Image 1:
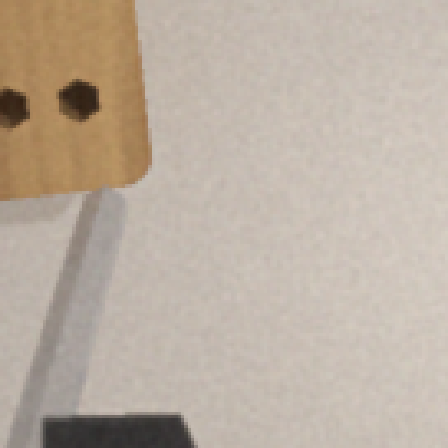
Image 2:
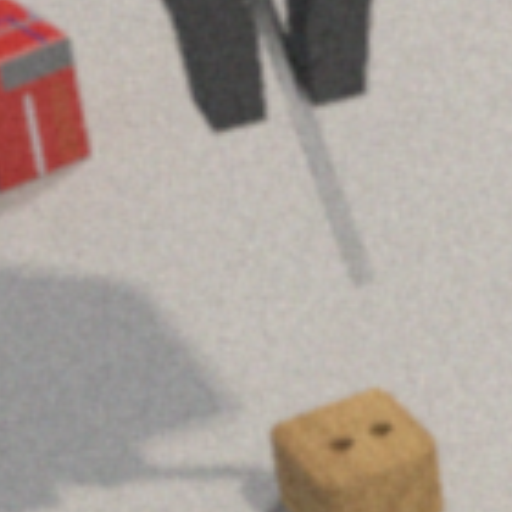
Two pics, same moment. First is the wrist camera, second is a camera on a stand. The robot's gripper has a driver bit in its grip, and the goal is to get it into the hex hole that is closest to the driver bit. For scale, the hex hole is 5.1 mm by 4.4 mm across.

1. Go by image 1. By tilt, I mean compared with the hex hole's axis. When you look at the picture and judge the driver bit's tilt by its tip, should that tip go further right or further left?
The tip should go further left.

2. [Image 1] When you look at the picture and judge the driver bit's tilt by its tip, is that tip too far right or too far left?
The tip is too far right.

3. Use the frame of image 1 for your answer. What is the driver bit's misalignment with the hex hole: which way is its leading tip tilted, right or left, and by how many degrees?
Right, 13 degrees

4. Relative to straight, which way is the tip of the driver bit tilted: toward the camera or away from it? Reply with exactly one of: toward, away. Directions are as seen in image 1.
toward

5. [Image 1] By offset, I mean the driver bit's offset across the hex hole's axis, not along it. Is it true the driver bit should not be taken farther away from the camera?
Yes

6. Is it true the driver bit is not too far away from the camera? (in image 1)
No
